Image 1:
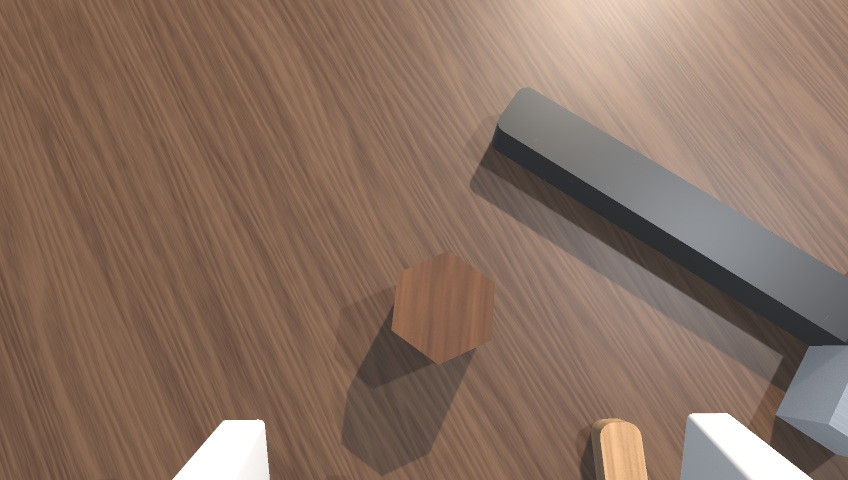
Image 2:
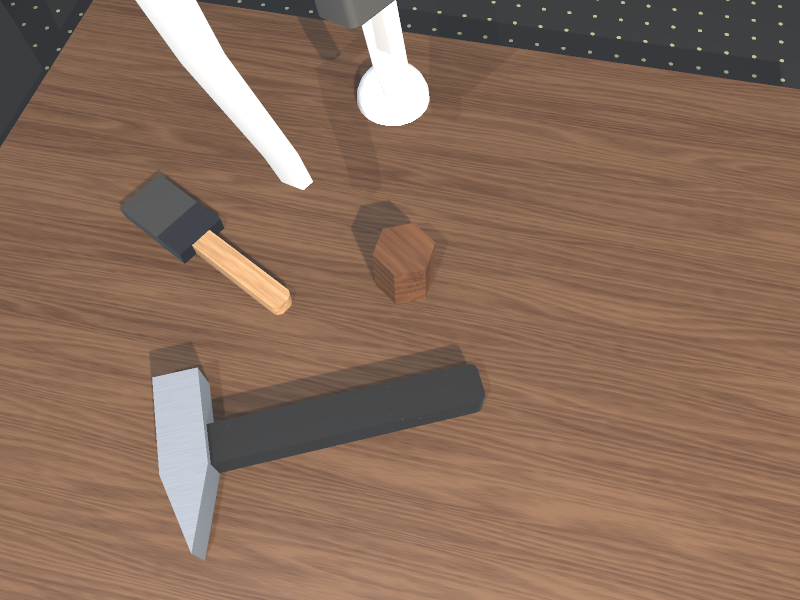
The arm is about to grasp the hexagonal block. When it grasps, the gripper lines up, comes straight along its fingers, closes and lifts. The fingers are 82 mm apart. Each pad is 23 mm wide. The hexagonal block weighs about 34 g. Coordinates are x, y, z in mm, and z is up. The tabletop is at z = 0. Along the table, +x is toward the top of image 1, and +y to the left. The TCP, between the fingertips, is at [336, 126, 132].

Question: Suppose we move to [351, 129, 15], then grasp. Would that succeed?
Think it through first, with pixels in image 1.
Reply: Open fingertips: [348, 371] and [534, 368]
Their height above the table: 15 mm
Way in: clear.
The fingers overlap it by 16 mm from their tips.
They meet a corner or a slope.
That's too steep for friction to hold.
Answer: No.

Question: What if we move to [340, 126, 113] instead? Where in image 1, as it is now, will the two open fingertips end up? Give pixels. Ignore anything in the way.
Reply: [294, 435] and [638, 431]

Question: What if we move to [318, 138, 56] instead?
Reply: [300, 476] and [539, 473]

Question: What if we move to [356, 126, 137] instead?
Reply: [268, 368] and [682, 362]

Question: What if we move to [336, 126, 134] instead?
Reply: [266, 473] and [686, 467]

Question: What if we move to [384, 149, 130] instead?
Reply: [181, 237] and [548, 233]

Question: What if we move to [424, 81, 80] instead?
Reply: [466, 157] and [705, 154]
